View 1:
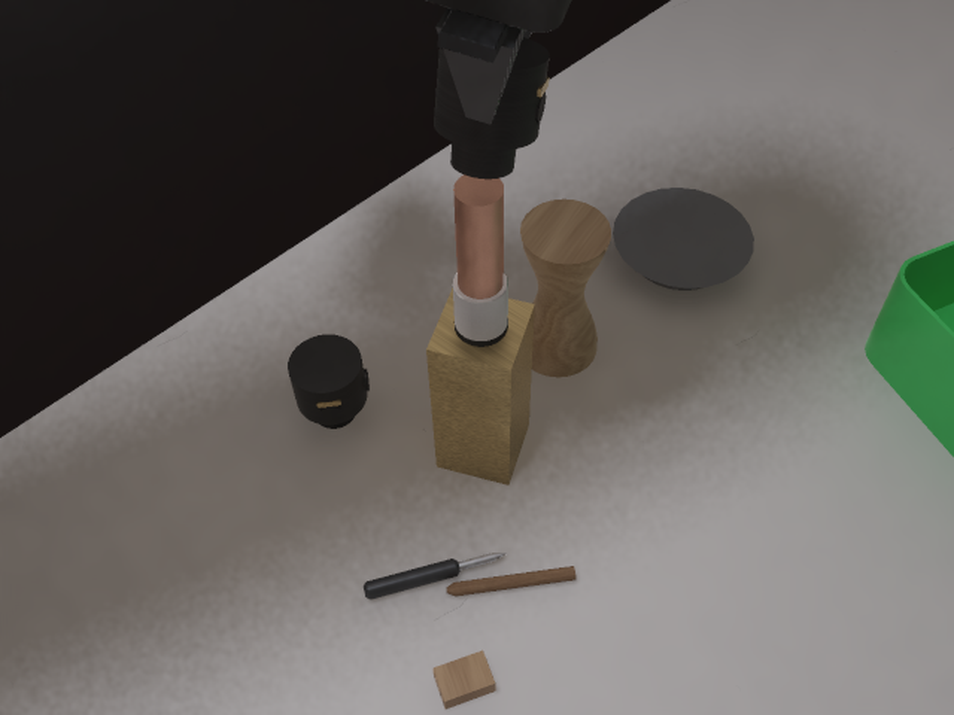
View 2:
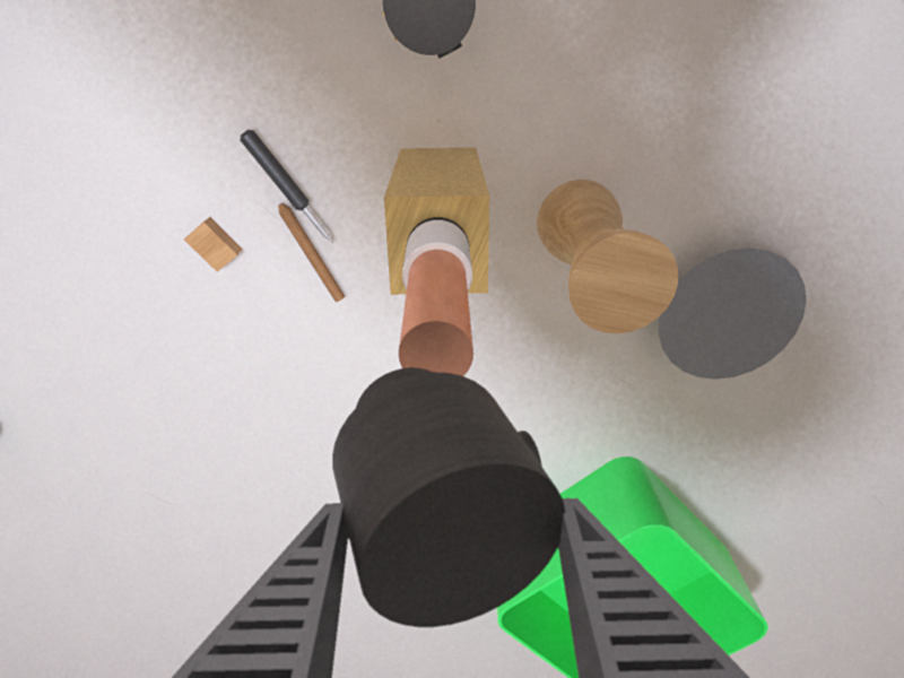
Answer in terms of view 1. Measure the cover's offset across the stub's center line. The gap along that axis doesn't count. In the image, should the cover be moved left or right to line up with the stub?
Left

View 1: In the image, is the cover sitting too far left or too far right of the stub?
Right

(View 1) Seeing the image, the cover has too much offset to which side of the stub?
The right

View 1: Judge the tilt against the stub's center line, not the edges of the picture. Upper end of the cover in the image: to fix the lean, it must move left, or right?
left

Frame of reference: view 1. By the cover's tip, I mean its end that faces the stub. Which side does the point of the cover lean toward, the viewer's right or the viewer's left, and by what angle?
The viewer's left, 6.6°

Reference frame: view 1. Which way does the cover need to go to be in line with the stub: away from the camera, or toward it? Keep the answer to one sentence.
It needs to go away from the camera.

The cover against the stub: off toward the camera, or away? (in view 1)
toward the camera

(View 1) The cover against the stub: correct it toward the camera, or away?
away

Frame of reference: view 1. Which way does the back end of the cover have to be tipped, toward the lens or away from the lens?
Toward the lens
